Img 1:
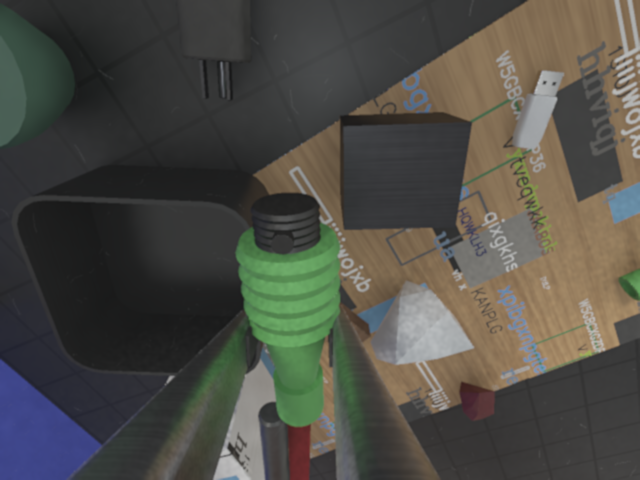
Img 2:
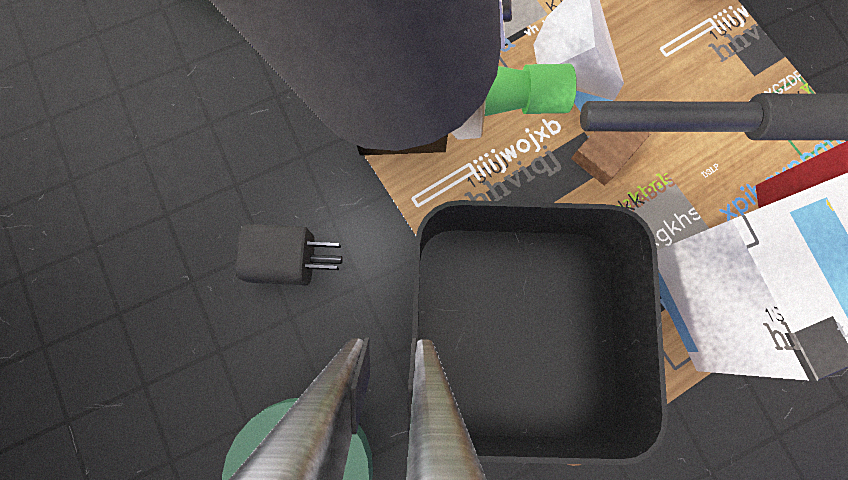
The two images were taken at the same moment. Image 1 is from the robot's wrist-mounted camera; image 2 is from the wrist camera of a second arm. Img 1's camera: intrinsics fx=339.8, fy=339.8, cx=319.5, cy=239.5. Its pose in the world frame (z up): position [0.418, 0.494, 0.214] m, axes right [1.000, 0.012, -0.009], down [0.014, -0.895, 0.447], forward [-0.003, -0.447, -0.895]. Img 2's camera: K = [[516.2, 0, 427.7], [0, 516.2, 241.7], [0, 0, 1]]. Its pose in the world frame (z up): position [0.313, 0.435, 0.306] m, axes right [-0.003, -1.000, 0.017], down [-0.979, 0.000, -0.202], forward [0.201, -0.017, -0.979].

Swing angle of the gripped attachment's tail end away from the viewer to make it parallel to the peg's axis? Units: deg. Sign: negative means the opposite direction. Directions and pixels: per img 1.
+0.8
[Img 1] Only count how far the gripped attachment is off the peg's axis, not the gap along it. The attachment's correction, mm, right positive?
-11.0 mm
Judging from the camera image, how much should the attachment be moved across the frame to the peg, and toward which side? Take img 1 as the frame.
11.0 mm toward the left
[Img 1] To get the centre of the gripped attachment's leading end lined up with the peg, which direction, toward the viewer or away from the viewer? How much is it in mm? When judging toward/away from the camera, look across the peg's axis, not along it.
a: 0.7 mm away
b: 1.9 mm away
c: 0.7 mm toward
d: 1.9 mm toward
b
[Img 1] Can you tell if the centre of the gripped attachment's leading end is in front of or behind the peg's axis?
in front
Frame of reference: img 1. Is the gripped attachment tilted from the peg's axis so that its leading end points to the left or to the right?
right
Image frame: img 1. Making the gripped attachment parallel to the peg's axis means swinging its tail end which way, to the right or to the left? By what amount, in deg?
right, 2.1°
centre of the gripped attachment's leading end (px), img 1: (300, 404)
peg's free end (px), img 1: (272, 412)
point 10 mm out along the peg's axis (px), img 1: (271, 394)
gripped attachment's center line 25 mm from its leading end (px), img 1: (296, 358)
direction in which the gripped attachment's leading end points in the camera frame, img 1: [0.02, 0.89, 0.46]
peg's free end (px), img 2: (583, 116)
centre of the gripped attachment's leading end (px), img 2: (569, 88)
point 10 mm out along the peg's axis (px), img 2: (557, 116)
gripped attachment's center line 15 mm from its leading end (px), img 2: (530, 89)
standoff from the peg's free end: 5.1 mm
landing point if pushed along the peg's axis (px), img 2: (582, 88)
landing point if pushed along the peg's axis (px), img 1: (300, 413)
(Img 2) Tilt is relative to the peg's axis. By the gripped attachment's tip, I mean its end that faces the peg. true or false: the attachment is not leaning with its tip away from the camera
false
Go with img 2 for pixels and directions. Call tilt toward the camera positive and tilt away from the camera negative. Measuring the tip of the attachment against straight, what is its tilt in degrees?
-1.8°
